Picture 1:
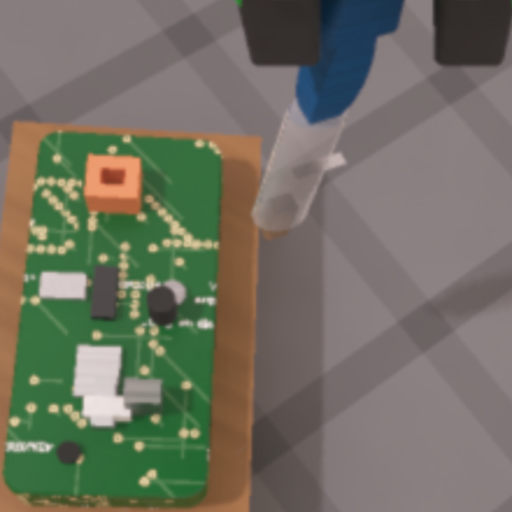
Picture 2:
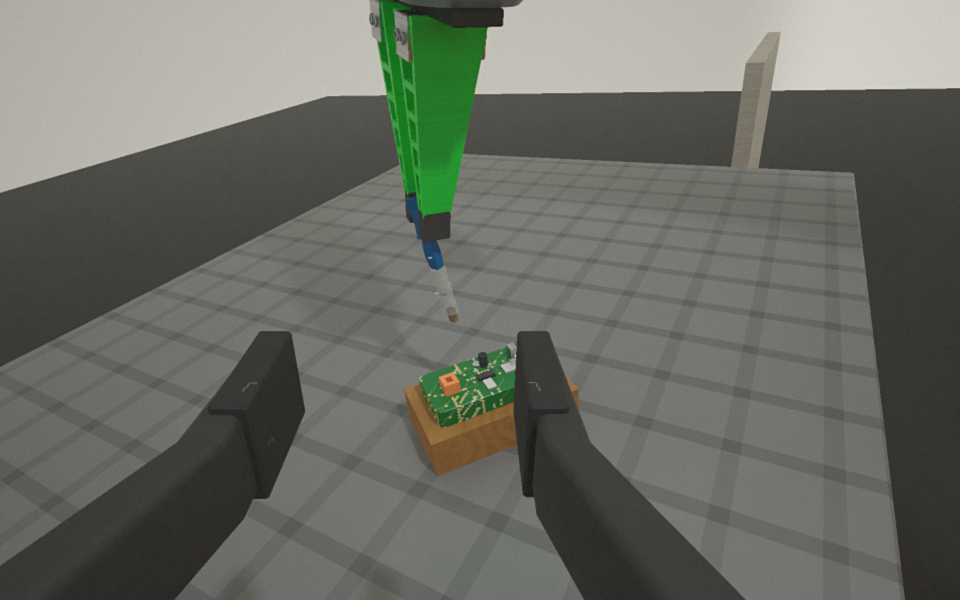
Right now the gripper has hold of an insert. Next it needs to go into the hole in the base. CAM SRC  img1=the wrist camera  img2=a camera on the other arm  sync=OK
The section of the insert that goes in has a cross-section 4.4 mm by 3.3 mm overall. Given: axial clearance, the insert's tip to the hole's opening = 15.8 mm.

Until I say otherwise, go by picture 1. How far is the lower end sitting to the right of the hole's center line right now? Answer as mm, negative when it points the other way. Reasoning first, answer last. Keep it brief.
Lower end at (273, 230), hole at (112, 176)
Gap along the axis ≈ 15.8 mm
Pushed straight in, it lands at (269, 265)
Its miss has a component of 150.5 px to the right
Scale that way ≈ 5.34 px/mm
Offset = 150.5 / 5.34 = 28.2 mm
So: 28.2
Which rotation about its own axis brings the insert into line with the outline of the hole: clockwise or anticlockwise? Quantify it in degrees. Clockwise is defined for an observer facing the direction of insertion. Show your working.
Across its lower end, its midline runs from (261, 233) to (284, 226)
Matched to the hole, that would run from (260, 228) to (285, 231)
So it's rolled about 28° anticlockwise
So: clockwise, 28°
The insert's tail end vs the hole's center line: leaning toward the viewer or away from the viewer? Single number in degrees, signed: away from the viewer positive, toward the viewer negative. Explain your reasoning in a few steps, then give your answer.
Lower end at (273, 230)
50 mm back along its center line: (345, 41)
If it were straight, that would be at (289, 68)
The difference has a component of 29.6 px away from the viewer
At about 6.47 px/mm, that's 29.6 / 6.47 = 4.6 mm
Its tail end leans asin(4.6 / 50) = 5° that way, so its lower end points toward the viewer
So: 5
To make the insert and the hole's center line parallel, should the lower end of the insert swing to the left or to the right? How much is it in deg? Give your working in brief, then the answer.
Lower end at (273, 230)
50 mm back along its center line: (345, 41)
If it were straight, that would be at (289, 68)
The difference has a component of 59.6 px to the right
At about 7.45 px/mm, that's 59.6 / 7.45 = 8.0 mm
Its tail end leans asin(8.0 / 50) = 9° that way, so its lower end points to the left
So: right, 9°
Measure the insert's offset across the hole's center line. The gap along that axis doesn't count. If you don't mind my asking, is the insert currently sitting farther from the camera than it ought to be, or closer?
closer
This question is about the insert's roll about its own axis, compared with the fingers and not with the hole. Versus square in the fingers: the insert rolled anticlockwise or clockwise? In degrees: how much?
anticlockwise, 30°
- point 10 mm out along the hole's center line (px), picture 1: (107, 150)
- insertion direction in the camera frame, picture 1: [-0.13, 0.33, 0.94]
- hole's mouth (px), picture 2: (449, 379)
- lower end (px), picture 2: (454, 321)
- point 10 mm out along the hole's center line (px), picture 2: (446, 364)
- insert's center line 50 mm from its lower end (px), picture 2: (429, 243)
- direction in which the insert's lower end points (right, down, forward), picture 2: [0.26, 0.88, 0.41]
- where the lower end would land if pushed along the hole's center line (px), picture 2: (457, 342)
